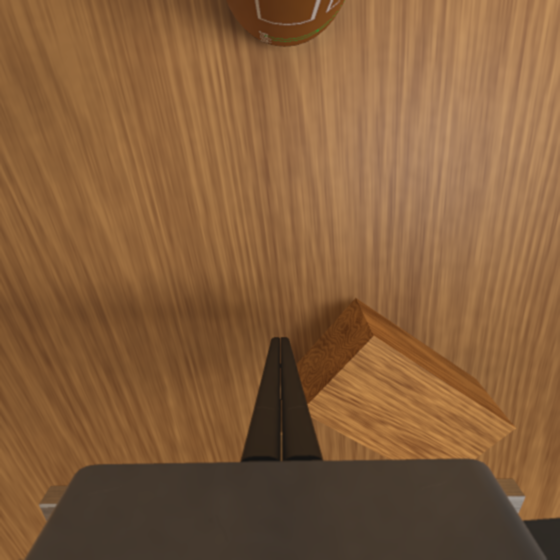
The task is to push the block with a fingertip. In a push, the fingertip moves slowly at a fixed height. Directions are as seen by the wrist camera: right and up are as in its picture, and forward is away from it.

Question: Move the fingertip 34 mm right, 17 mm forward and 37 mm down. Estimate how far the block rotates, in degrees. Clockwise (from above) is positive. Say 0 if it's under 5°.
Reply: -10
